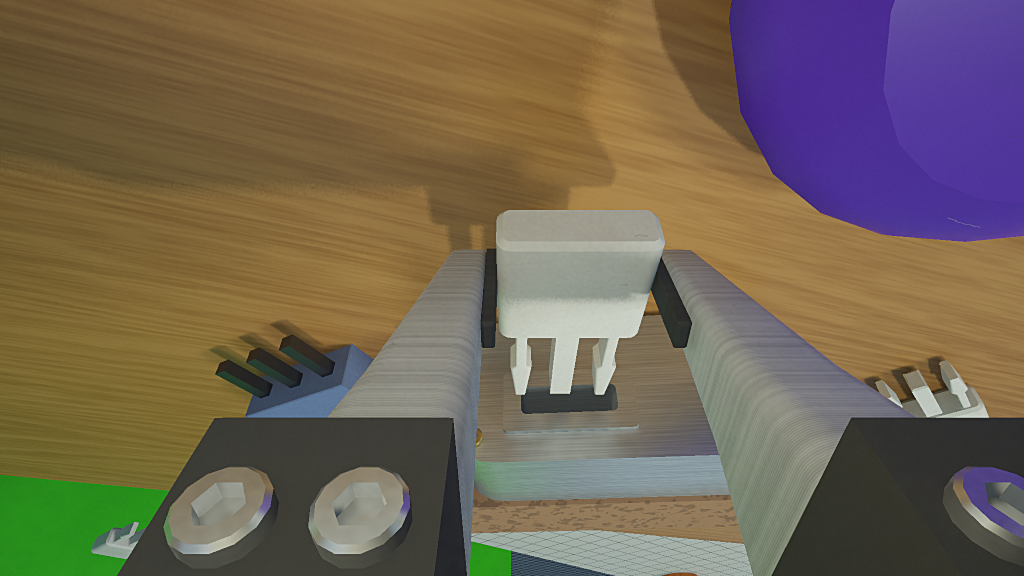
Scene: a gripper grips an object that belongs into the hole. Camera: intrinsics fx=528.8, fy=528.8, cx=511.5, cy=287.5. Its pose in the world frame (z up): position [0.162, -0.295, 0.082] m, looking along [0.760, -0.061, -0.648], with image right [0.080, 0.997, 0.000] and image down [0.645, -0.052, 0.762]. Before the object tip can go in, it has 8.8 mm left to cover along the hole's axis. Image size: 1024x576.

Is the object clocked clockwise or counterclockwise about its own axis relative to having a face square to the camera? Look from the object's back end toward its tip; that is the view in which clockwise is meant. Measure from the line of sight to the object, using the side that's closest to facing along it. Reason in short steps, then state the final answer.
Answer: Across its tip, its midline runs from (515,382) to (602,382)
Square to the camera, that would run from (515,375) to (603,388)
So it's rolled about 10° counterclockwise
So: counterclockwise

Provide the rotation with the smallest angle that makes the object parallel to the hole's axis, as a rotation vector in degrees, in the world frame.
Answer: [0, 0, 5]

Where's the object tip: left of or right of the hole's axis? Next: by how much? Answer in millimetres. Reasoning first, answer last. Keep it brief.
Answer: Tip at (559,382), hole at (568,398)
Gap along the axis ≈ 8.8 mm
Pushed straight in, it lands at (559,402)
Its miss has a component of 8.9 px left
Scale that way ≈ 4.47 px/mm
Offset = 8.9 / 4.47 = 2.0 mm
So: 2.0 mm left

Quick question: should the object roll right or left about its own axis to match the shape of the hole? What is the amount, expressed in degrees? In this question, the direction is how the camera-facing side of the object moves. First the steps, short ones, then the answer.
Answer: Across its tip, its midline runs from (515,382) to (602,382)
Matched to the hole, that would run from (515,382) to (602,382)
So it's rolled about 0°
So: 0°

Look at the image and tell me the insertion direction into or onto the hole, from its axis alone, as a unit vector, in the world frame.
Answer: [1.00, 0.00, 0.00]

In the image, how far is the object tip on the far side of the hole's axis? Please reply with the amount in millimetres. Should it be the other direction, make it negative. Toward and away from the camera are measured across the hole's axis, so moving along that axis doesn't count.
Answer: -0.9

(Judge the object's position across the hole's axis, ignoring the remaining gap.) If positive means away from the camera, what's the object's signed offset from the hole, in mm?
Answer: -0.9 mm

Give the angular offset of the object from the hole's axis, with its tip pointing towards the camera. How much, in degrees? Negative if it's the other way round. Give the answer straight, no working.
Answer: 0

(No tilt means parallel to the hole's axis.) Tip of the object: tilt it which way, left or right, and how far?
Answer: 5° to the right

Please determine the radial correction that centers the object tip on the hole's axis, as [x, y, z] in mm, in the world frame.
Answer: [0.0, 2.0, -0.9]

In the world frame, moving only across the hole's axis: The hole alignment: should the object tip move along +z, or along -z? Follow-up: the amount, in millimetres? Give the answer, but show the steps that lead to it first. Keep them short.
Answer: Move right ≈ 2.0 mm, along [0.00, 1.00, 0.05]
Move farther from the camera ≈ 0.9 mm, along [0.00, 0.05, -1.00]
z: 2.0 × 0.05 + 0.9 × -1.0 = -0.8 mm
So: 0.8 mm -z

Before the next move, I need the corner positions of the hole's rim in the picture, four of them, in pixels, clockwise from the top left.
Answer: (520,387), (615,383), (618,410), (521,414)

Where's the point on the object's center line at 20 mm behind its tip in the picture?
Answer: (566,326)

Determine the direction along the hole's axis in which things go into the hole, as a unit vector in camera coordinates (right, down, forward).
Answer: [0.08, 0.65, 0.76]
